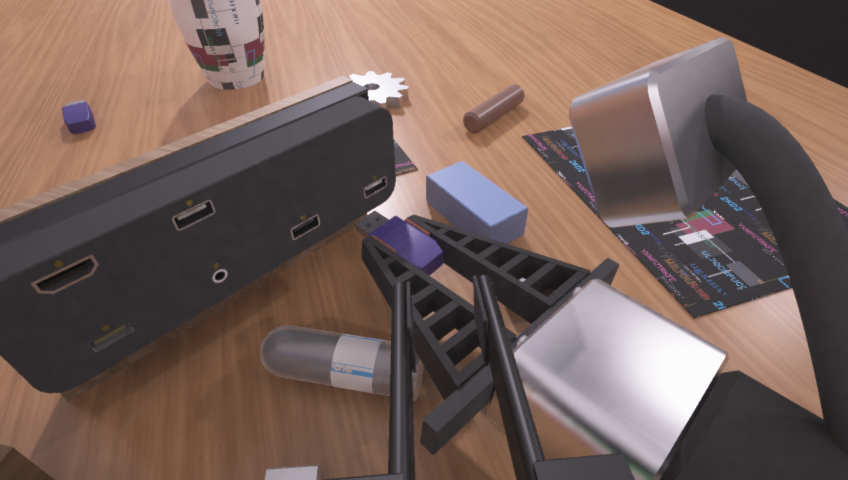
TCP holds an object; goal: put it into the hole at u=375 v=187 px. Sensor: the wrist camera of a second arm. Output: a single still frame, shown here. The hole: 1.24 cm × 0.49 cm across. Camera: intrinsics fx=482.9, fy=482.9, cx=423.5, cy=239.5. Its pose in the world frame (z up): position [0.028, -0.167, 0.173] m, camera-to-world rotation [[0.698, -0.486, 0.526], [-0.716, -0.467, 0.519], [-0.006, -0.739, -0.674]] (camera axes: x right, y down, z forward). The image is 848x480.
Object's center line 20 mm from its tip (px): (396, 241)

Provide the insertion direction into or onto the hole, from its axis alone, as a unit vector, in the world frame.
[0.00, 1.00, 0.00]
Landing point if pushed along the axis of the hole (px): (356, 214)
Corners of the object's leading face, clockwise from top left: (354, 223), (374, 209), (375, 216), (355, 230)
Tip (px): (365, 220)
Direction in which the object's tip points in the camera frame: [-0.72, -0.47, 0.52]

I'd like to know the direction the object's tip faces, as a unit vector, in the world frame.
[0.00, 1.00, 0.00]

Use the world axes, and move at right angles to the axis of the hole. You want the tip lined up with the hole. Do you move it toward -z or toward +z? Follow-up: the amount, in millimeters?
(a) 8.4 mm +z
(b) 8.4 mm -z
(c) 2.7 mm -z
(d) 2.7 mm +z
a
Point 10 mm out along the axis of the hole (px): (390, 196)

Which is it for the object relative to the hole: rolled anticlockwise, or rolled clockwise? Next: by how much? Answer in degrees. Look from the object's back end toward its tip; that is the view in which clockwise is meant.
4 degrees anticlockwise
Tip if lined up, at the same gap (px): (384, 192)
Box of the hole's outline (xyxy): [364, 177, 386, 197]
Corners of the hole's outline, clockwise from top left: (364, 188), (385, 177), (386, 185), (365, 197)
